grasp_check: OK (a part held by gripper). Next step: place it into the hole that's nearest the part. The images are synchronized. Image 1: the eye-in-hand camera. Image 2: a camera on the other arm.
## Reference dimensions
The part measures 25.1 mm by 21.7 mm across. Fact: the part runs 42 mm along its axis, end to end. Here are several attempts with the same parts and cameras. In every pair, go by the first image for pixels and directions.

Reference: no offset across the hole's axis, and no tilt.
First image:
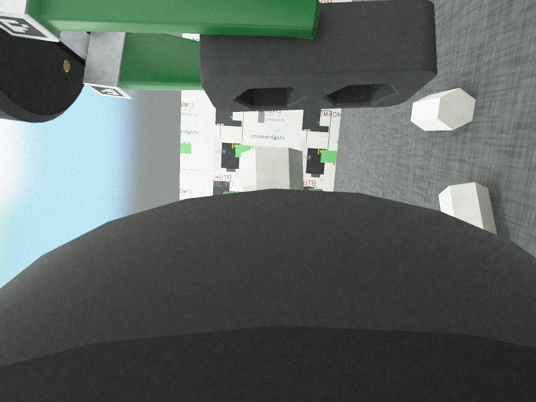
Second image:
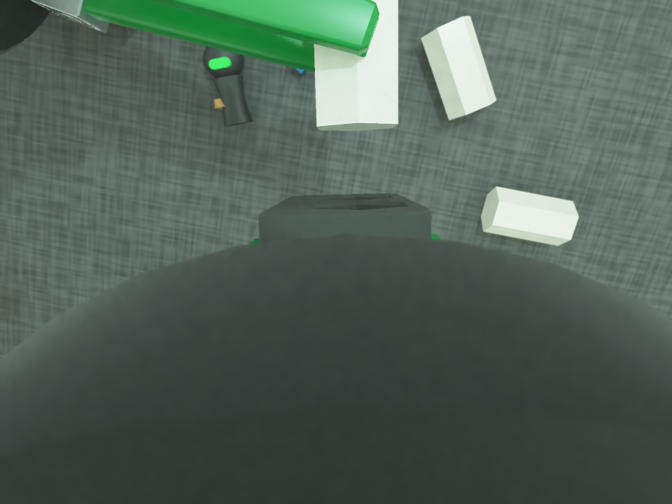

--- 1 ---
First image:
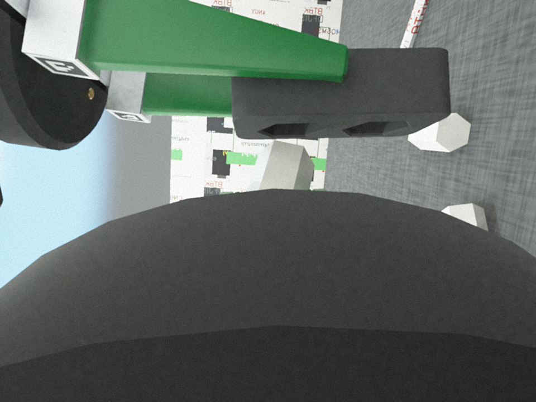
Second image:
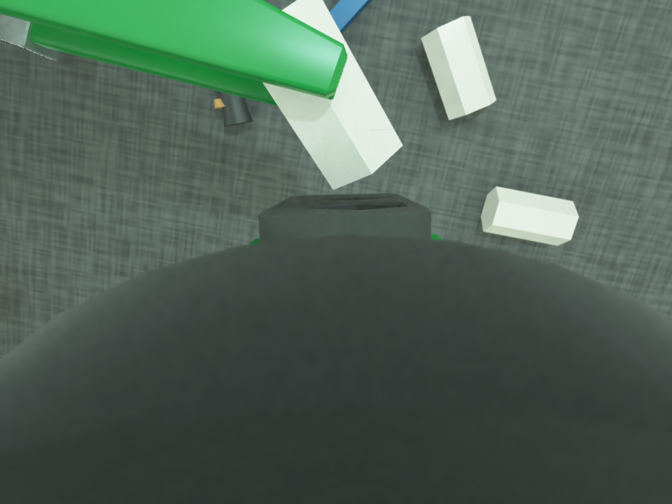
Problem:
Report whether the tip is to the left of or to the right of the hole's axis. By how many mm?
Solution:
Left, 2.9 mm

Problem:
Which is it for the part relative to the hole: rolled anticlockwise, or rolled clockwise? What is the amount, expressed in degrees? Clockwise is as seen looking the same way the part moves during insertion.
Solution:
Anticlockwise, 3°

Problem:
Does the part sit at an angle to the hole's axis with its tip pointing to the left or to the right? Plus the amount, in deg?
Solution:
Right, 13°
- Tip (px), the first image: (286, 159)

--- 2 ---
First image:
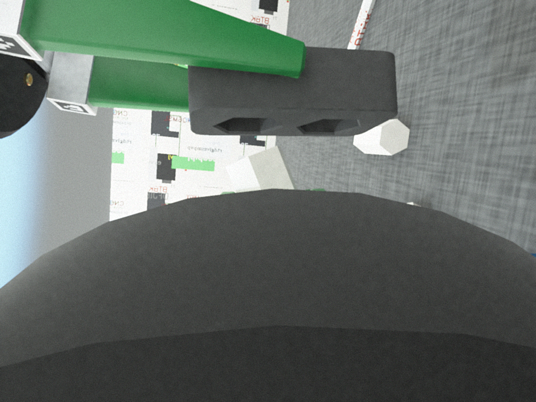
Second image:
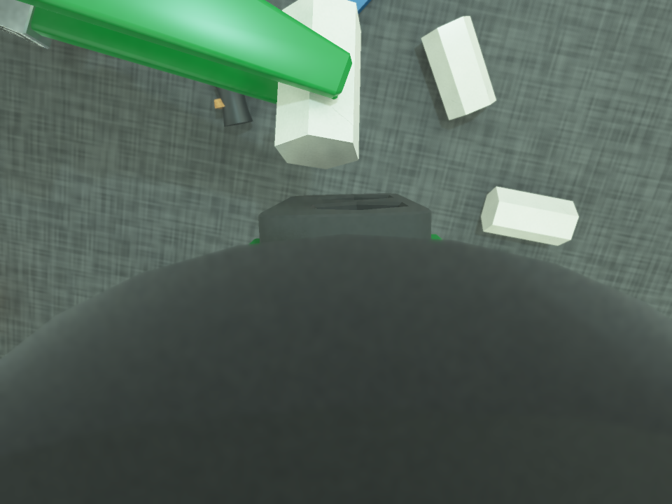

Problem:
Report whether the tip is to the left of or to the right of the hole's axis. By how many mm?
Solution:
Right, 1.8 mm

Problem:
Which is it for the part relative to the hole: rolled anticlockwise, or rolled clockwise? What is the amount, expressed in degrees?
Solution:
Clockwise, 9°

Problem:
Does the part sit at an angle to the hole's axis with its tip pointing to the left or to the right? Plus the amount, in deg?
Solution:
Left, 20°
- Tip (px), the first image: (253, 156)
